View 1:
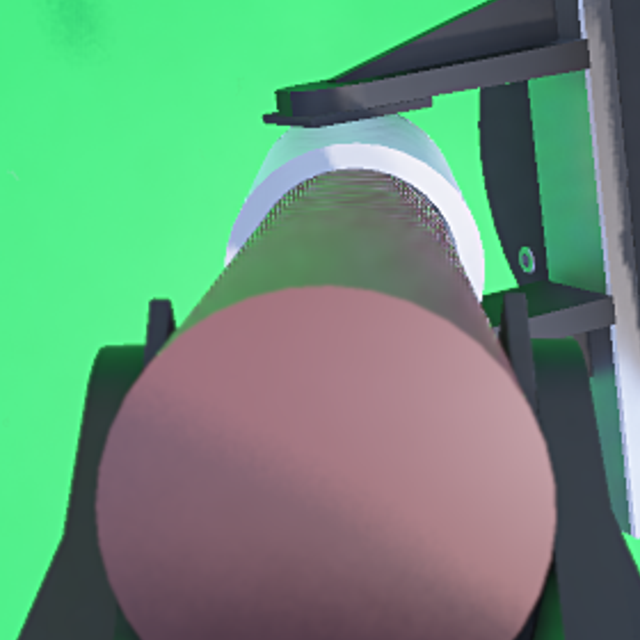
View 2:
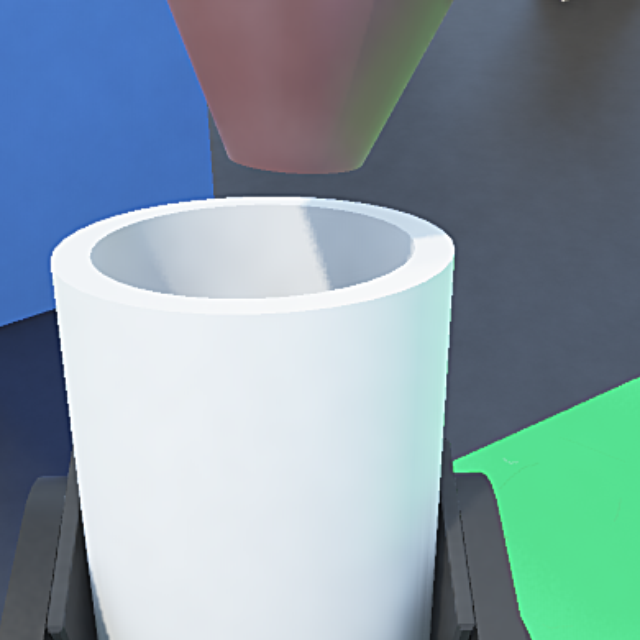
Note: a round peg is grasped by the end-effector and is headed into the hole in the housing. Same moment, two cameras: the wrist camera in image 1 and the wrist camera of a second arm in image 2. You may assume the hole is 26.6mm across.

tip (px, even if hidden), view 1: [354, 255]
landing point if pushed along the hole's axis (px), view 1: [354, 244]
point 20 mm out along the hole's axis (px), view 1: [354, 311]
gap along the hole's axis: 7.0 mm
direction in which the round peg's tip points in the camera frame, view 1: [0.03, -0.11, 0.99]
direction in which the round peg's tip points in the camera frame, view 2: [-0.05, 0.90, 0.44]
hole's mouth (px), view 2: [252, 244]
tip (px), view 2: [295, 158]
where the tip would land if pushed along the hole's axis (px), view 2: [296, 245]
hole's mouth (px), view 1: [354, 272]
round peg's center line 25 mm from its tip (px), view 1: [350, 287]
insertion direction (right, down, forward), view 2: [0.03, 0.90, 0.44]
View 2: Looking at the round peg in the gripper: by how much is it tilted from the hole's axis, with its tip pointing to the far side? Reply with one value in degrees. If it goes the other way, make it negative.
-0.2
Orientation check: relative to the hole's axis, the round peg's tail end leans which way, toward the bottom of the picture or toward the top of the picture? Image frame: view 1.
up
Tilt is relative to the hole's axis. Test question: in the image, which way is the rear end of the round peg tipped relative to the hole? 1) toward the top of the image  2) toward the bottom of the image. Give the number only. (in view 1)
1
